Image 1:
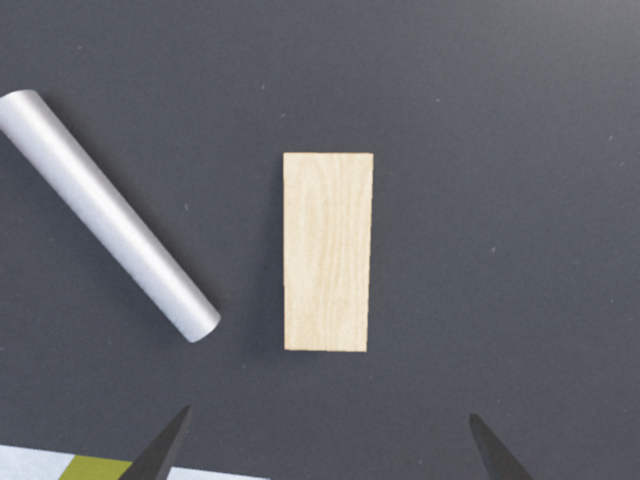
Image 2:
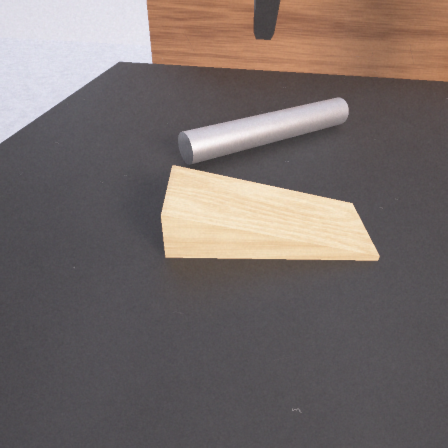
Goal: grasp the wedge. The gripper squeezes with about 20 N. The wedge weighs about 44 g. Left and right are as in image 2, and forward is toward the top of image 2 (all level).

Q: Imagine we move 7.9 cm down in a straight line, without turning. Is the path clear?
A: Yes
